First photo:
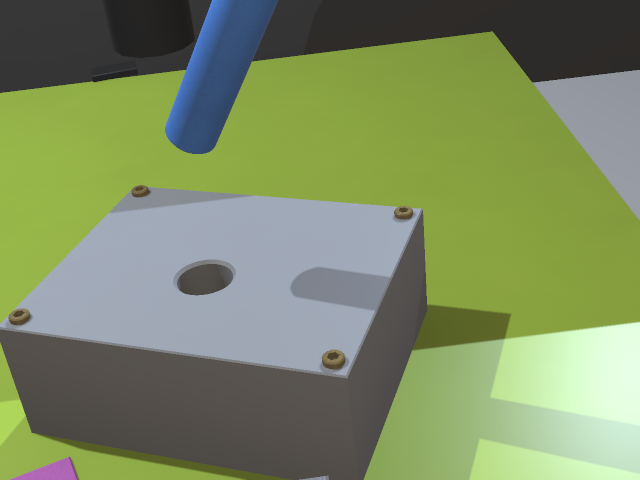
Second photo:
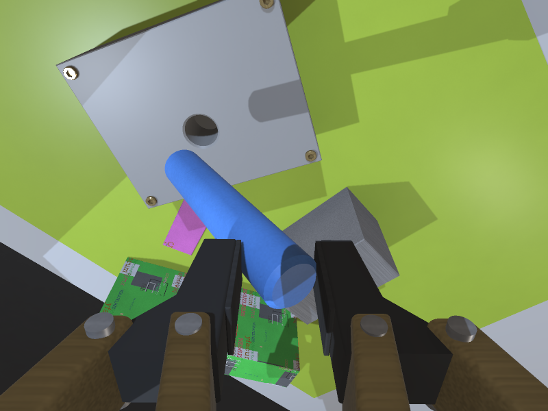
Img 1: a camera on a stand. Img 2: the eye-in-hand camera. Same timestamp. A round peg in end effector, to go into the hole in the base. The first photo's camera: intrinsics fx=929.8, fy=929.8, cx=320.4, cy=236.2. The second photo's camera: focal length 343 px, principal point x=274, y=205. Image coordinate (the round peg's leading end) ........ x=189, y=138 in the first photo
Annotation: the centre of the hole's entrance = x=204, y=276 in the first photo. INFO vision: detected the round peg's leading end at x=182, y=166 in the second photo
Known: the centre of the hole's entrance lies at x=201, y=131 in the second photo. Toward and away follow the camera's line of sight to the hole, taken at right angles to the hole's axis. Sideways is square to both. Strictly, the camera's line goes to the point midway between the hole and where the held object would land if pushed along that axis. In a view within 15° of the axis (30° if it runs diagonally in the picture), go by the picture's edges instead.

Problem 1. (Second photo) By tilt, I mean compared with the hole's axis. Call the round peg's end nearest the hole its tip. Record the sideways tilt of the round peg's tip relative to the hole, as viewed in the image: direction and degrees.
Left, 24°
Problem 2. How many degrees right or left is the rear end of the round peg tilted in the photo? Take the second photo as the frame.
24° right.
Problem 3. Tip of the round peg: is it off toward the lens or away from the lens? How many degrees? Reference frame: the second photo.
Away from the lens, 20°
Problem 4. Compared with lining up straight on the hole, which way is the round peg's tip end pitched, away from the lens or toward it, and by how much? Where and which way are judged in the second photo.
Away from the lens, 20°
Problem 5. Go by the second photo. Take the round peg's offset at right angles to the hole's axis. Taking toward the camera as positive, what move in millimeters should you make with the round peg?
-3.8 mm
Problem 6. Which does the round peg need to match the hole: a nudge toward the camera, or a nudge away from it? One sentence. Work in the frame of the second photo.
It needs a nudge away from the camera.
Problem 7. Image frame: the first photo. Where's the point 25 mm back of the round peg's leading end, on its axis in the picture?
x=214, y=75
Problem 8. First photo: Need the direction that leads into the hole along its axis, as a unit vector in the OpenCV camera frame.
[0.09, 0.85, 0.52]
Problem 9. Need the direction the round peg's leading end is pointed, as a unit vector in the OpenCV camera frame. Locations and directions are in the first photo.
[-0.38, 0.64, 0.67]
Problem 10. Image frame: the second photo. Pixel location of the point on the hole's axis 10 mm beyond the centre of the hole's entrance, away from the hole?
x=197, y=139
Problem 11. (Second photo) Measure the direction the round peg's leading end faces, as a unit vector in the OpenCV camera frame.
[-0.52, -0.42, 0.75]
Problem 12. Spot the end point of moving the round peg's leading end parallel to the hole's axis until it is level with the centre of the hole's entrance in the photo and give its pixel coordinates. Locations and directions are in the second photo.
x=201, y=124
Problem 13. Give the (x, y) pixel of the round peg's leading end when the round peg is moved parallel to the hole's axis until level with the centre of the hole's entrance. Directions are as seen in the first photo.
x=214, y=271
